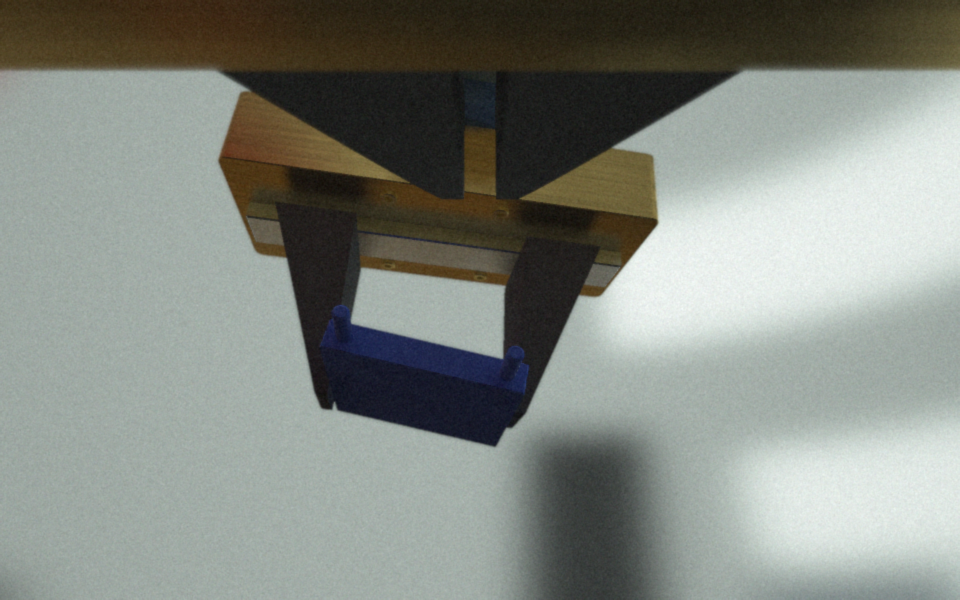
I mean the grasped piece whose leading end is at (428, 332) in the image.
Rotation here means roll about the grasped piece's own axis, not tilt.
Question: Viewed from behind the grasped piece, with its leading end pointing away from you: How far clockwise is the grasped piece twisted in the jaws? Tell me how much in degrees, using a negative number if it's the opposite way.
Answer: -8
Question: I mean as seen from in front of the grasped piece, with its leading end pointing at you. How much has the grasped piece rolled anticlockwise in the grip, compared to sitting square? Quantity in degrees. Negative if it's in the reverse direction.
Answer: -8
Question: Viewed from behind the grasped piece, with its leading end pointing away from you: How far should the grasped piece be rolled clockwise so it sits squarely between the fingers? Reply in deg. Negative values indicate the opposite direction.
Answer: 8
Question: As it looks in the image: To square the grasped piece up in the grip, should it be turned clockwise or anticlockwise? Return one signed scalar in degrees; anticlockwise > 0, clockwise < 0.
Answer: 8
